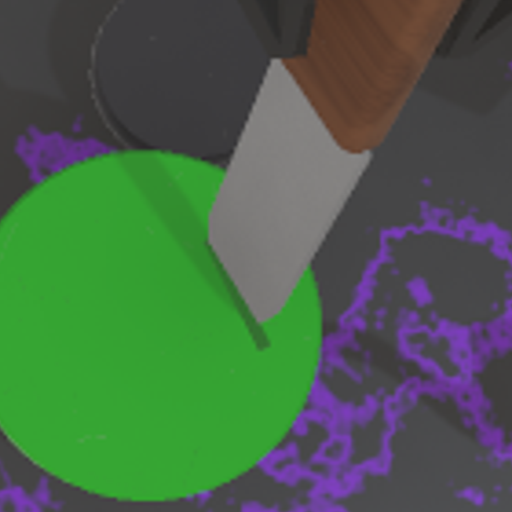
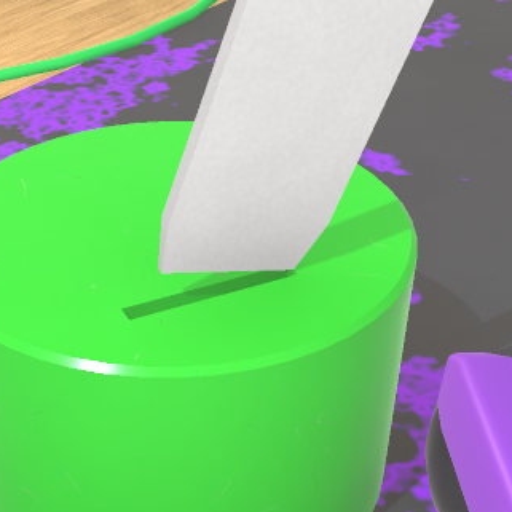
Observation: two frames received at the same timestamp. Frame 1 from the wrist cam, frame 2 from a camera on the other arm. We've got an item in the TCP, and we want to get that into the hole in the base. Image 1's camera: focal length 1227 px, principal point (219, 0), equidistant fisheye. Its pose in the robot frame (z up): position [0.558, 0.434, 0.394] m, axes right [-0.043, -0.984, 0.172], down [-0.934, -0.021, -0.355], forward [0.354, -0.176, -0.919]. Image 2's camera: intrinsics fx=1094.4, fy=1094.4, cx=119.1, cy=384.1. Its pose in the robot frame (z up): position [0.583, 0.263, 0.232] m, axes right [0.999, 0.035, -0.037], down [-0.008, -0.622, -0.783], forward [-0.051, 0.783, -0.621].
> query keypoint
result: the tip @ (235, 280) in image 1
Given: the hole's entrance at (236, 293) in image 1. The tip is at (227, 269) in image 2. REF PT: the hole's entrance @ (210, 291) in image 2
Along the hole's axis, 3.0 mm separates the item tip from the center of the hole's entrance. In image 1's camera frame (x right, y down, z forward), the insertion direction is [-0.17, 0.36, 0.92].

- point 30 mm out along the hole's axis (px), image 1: (268, 272)
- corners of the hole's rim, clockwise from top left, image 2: (121, 308), (287, 264), (297, 274), (129, 320)

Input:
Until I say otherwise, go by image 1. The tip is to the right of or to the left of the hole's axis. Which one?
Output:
left

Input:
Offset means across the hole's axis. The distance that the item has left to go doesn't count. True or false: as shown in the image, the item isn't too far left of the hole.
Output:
False

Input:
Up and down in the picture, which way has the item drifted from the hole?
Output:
Up
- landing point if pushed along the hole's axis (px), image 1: (232, 282)
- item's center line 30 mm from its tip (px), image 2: (311, 64)
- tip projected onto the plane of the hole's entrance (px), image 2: (227, 287)
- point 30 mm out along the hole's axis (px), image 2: (214, 78)

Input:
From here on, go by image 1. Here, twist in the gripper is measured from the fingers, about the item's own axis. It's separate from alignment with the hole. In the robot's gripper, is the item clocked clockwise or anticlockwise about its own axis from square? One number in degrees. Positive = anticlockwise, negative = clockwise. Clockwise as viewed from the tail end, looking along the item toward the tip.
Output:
+30

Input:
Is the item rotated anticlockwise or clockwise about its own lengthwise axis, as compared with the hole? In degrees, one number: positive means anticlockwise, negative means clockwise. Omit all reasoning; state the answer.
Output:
-1

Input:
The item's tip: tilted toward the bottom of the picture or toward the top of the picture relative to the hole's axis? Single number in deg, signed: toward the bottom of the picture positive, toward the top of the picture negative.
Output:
+17

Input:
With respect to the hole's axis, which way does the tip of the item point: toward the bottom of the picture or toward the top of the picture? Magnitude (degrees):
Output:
down, 17°
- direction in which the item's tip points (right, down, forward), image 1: [-0.20, 0.62, 0.76]
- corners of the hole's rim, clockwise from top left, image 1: (202, 241), (215, 235), (271, 345), (258, 351)
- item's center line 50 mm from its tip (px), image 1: (298, 152)

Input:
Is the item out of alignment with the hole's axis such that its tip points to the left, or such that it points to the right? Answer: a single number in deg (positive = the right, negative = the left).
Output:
-2

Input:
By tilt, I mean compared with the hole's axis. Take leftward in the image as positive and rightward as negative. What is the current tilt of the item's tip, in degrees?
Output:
2°
